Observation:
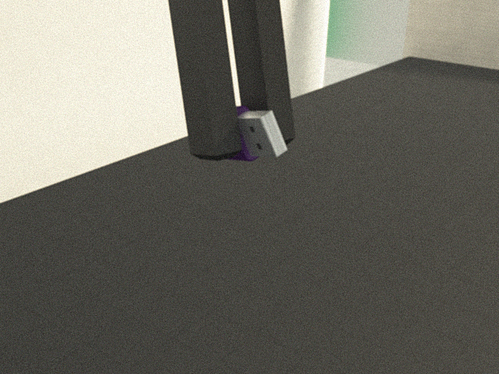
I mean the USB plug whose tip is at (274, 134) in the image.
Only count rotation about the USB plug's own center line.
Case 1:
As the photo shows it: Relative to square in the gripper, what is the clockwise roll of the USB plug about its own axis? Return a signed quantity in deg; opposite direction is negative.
-18
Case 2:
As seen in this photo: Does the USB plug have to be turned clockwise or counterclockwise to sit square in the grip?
Clockwise
